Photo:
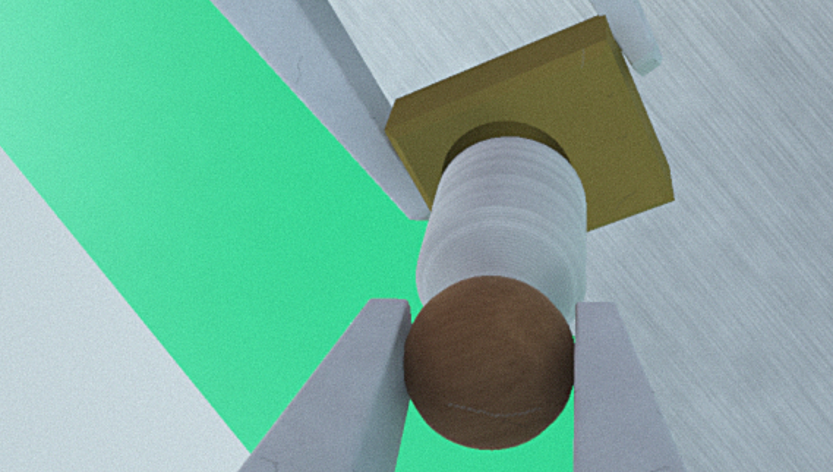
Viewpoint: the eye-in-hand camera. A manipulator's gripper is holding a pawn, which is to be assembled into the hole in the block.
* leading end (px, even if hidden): (511,205)
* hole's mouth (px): (507,181)
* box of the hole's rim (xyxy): [441, 120, 574, 238]
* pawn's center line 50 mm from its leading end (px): (489,364)
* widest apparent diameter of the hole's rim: 133 px
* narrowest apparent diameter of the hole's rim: 117 px
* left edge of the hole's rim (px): (441,173)
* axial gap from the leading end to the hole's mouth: 26.0 mm
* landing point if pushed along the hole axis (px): (518,142)
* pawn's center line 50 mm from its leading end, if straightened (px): (491,380)
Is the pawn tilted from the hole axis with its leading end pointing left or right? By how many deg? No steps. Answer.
right, 1°
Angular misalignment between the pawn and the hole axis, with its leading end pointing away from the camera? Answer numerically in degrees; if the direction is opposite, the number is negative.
3
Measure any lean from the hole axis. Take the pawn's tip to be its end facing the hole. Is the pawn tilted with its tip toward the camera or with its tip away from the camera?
It's tilted 3° with its tip away from the camera.
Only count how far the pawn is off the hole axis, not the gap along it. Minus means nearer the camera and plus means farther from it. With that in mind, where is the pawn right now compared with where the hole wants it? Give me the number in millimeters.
-9.4 mm
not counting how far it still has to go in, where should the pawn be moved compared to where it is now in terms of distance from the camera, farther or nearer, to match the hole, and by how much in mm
farther, 9.4 mm
